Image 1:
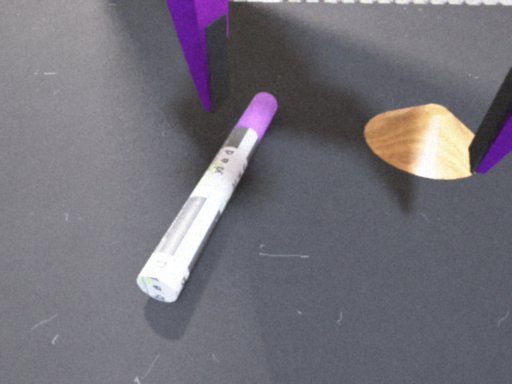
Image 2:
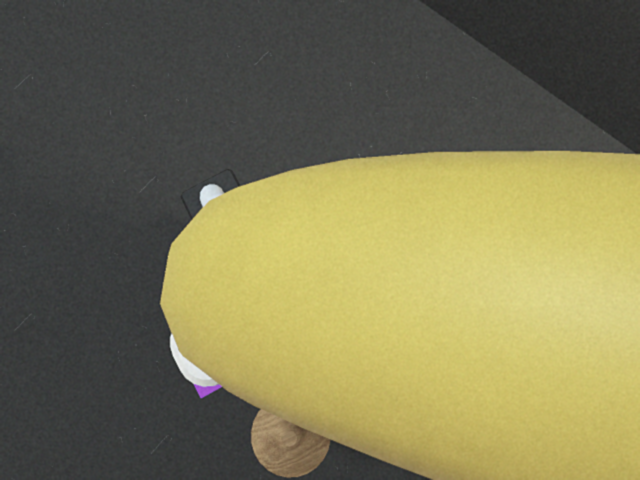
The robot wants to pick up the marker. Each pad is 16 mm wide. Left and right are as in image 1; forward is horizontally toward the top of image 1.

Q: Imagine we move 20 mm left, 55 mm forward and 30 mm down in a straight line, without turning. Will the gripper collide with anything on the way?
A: No.
